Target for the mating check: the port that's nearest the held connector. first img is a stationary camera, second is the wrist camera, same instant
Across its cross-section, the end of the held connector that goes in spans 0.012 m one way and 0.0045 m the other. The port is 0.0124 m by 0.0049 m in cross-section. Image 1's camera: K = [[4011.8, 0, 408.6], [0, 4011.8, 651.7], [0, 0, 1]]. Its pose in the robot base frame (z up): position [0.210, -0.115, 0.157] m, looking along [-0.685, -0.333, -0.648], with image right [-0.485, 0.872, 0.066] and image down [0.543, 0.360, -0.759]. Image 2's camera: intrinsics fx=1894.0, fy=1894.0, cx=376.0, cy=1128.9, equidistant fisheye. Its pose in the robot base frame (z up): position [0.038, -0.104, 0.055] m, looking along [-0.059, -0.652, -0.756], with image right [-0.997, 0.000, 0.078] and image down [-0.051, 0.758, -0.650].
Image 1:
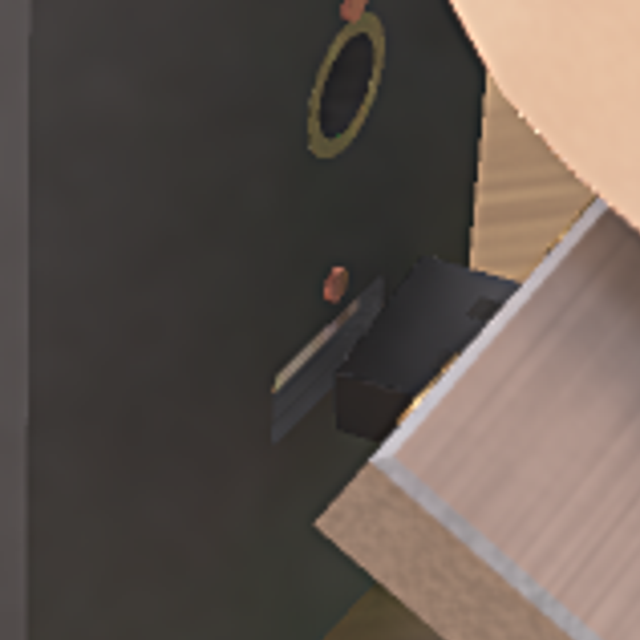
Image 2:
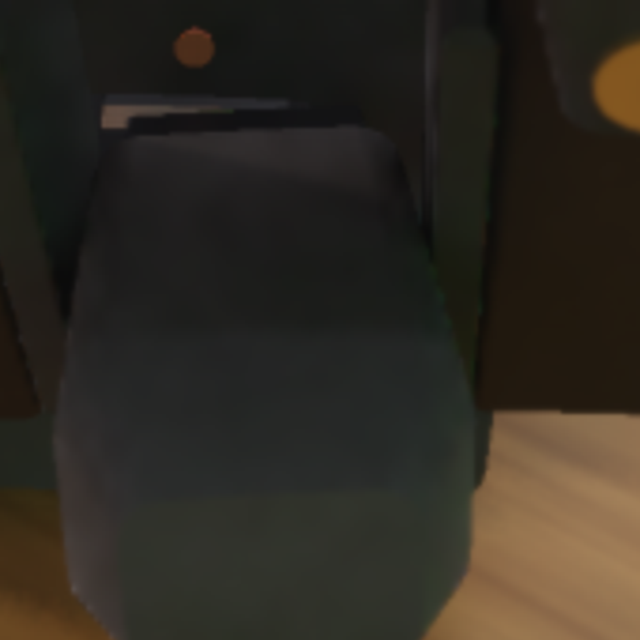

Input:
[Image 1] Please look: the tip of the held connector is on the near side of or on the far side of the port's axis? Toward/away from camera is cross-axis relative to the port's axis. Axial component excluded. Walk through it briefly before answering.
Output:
Image 1: leading end at (377, 341), port at (328, 358)
Image 2: leading end at (244, 148), port at (191, 139)
Let g be the gap along the axis, d the offset away from image 1's camera, and s the offset downward in image 1
s ≈ -2.0 mm
In image 1 it looks 2.3 mm out along the axis: 0.93 g + 0.38 d = 2.3
In image 2 it looks 2.8 mm across the axis (right is positive): 0.88 d - 0.47 s = 2.8
Solving: g = 1.6 mm, d = 2.1 mm
So: far side

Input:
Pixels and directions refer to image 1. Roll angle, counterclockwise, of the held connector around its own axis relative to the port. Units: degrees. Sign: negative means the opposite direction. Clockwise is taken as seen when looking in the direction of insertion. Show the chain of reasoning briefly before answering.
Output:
Across its leading end, its midline runs from (377, 310) to (378, 371)
Matched to the port, that would run from (378, 308) to (377, 372)
So it's rolled about 4° counterclockwise
So: 4

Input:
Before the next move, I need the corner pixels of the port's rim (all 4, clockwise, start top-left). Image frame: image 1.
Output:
(274, 377), (383, 271), (378, 340), (271, 448)

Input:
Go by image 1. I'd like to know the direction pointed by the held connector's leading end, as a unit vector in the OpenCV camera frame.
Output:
[-0.91, -0.29, 0.31]

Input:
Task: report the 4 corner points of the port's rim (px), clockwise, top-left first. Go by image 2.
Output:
(73, 92), (312, 101), (307, 186), (73, 177)

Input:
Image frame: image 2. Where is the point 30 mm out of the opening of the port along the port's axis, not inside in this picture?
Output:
(129, 387)

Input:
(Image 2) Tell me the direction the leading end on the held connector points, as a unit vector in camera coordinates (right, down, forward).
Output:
[-0.08, -0.73, 0.68]

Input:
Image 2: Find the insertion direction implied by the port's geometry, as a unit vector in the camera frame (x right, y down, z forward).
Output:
[0.00, -0.76, 0.65]

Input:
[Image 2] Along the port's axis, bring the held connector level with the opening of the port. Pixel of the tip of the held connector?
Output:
(246, 138)

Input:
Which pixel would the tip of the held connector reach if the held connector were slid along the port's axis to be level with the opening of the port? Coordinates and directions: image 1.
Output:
(353, 331)
